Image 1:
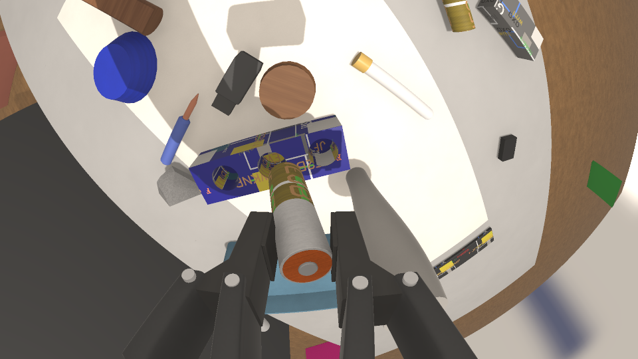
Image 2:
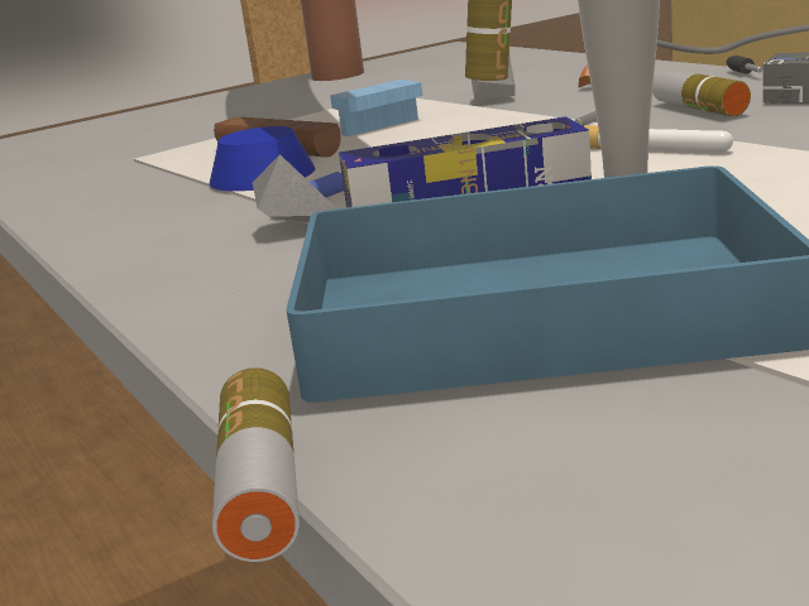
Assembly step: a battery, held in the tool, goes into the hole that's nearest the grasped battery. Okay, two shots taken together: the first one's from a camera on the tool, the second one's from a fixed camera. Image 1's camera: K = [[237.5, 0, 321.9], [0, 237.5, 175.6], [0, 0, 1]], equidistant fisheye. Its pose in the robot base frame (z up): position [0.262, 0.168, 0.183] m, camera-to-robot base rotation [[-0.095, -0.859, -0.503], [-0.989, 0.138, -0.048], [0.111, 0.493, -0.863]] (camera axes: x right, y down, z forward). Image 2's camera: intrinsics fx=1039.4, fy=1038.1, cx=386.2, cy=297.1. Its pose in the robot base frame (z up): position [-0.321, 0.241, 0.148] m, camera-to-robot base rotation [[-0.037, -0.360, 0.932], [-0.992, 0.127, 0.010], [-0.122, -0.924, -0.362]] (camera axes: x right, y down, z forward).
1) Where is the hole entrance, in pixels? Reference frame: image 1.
(272, 165)

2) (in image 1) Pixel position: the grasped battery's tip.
(285, 177)

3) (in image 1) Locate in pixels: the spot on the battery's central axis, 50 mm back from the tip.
(298, 232)

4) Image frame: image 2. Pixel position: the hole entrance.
(469, 139)

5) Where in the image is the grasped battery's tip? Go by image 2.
(486, 77)

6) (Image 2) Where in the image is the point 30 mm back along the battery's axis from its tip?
(489, 14)

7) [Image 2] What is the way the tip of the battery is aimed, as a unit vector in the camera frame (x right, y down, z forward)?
[-0.01, 0.93, 0.36]

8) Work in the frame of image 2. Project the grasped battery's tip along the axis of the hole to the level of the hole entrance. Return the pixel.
(491, 134)

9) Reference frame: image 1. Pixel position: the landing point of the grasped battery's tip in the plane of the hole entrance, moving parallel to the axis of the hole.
(286, 157)

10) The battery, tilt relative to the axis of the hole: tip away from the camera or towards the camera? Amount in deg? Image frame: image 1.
away, 2°

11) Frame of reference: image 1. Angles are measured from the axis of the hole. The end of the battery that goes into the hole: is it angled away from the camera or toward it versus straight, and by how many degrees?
Away from the camera, 2°

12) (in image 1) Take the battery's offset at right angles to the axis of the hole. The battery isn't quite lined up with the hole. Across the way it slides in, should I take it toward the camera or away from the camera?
away

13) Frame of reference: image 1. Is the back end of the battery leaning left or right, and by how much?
Right, 7°

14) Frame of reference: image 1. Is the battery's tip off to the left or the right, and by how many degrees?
The left, 7°

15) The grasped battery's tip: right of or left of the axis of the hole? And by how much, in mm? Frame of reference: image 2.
right, 11 mm

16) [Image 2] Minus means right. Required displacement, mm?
11 mm
